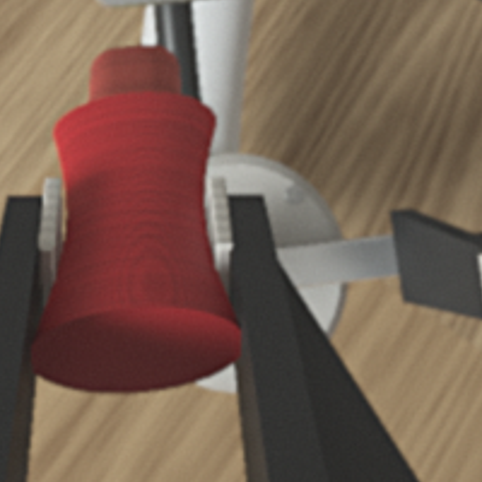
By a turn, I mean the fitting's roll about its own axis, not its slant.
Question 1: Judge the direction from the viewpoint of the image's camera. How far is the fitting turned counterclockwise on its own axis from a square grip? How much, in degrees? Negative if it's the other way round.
6
